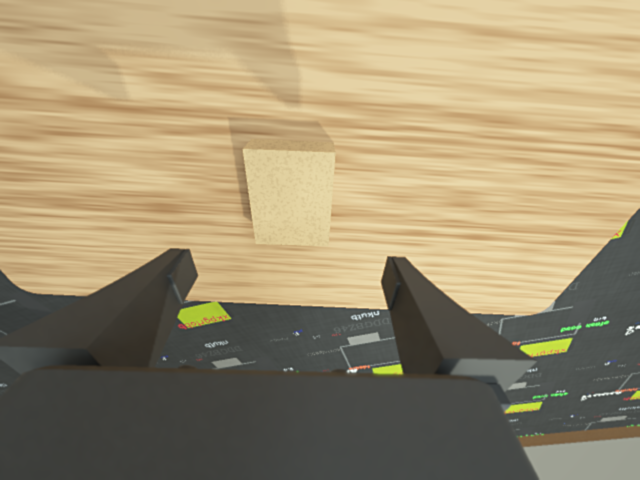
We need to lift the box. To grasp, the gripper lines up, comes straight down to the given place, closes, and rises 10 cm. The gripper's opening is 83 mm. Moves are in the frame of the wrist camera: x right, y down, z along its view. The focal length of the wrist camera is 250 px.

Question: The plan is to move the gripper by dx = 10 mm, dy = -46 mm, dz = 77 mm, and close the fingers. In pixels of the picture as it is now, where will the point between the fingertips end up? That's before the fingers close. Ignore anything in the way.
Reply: (315, 193)

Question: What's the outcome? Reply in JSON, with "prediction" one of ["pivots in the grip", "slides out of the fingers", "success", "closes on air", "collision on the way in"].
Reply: {"prediction": "collision on the way in"}

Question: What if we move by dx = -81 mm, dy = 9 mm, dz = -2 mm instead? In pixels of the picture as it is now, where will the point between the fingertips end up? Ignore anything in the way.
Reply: (102, 287)

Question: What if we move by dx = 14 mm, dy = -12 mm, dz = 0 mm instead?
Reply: (321, 239)

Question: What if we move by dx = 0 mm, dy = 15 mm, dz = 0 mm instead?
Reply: (290, 300)

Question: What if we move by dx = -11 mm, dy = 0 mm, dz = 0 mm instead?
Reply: (264, 265)
